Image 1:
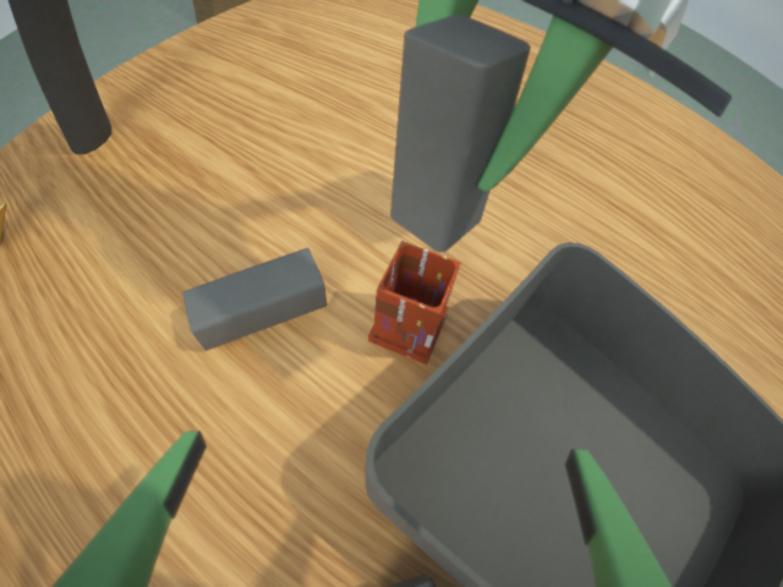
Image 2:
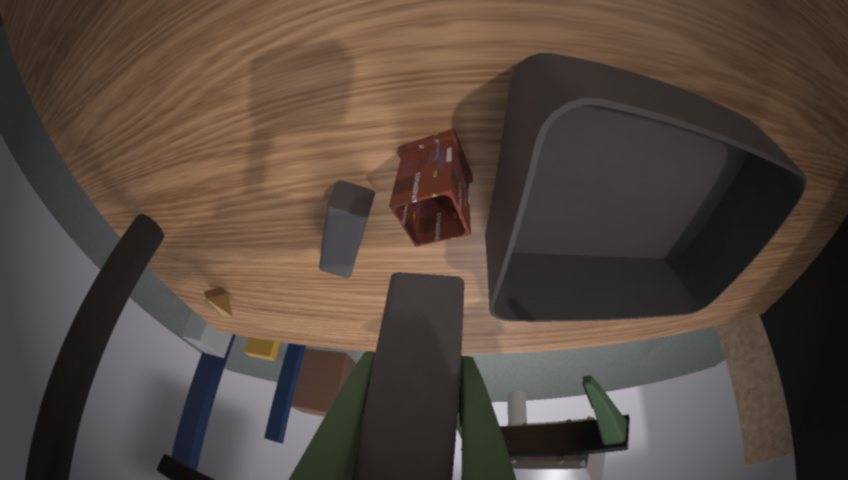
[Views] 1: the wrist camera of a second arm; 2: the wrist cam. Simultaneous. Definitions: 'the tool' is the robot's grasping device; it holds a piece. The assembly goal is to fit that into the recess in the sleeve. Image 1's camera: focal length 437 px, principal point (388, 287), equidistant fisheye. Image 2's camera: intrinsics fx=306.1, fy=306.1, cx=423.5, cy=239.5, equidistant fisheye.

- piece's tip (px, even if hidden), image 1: (436, 217)
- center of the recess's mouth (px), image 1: (420, 275)
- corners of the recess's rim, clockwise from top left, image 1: (403, 242), (457, 263), (438, 310), (380, 287)
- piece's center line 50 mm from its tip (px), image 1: (458, 99)
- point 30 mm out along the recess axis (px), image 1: (429, 231)
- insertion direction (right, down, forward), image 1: [-0.06, 0.53, 0.85]
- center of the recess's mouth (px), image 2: (431, 221)
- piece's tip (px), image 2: (427, 293)
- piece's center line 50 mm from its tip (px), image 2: (411, 430)
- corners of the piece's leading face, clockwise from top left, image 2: (391, 271), (463, 276), (458, 311), (398, 307)
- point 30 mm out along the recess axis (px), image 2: (426, 275)
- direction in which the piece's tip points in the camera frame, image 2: [0.10, -0.73, 0.67]
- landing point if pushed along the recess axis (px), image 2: (433, 220)
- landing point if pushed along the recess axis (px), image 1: (423, 275)
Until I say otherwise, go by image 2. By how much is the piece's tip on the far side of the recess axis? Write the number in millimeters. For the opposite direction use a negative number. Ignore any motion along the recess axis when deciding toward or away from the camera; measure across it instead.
-0.7
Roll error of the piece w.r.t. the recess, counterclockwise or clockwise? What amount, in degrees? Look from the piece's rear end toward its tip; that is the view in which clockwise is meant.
clockwise, 21 deg
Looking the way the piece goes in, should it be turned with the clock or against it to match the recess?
Against it
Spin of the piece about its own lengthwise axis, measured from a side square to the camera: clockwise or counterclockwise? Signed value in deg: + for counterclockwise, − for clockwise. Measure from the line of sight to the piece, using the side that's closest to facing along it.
4
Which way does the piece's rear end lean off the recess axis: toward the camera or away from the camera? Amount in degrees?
toward, 1 deg
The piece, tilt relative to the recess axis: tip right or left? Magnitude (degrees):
right, 2 deg
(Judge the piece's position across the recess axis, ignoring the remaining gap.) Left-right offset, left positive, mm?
-1.2 mm
